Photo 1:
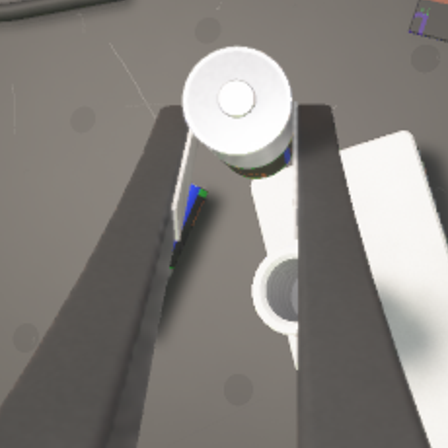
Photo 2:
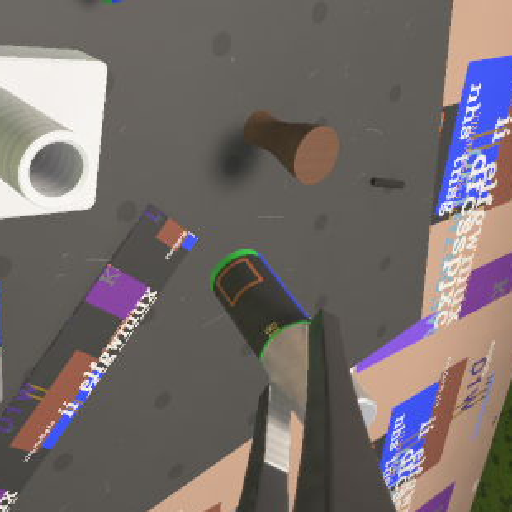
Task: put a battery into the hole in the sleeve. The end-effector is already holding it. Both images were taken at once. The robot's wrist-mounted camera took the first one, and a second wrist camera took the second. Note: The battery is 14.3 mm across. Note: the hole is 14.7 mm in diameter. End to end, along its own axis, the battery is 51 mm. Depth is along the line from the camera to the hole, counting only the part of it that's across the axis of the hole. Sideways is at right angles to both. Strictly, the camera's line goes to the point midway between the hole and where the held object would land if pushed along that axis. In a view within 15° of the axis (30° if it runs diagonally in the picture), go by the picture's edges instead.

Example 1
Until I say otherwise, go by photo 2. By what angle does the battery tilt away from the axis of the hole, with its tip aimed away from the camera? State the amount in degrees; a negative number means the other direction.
2.9
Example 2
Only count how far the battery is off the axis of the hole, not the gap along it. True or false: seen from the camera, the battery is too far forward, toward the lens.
False
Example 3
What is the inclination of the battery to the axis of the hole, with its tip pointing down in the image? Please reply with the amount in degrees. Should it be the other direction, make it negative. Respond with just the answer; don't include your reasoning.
-14.9
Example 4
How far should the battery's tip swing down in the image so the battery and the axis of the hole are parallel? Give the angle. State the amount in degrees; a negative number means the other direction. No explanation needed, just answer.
14.9
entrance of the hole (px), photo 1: [294, 289]
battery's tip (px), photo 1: [257, 141]
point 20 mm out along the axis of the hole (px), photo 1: [272, 282]
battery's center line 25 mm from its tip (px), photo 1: [248, 124]
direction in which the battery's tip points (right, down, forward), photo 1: [0.00, 0.10, 0.99]
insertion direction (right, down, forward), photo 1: [0.23, 0.22, 0.95]
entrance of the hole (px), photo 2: [58, 171]
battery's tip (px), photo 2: [236, 272]
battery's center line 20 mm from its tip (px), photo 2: [275, 327]
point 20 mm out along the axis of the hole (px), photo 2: [99, 200]
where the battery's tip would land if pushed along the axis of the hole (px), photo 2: [130, 201]
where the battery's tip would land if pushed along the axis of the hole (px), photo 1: [311, 186]
